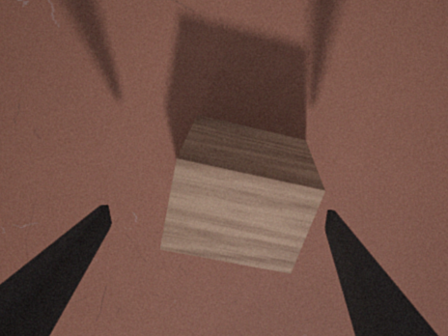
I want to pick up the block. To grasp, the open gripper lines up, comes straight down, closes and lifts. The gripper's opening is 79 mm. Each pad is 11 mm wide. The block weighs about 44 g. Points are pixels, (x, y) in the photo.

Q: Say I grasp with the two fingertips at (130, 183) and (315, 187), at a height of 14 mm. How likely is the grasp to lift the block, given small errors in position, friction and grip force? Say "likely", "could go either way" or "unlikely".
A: likely
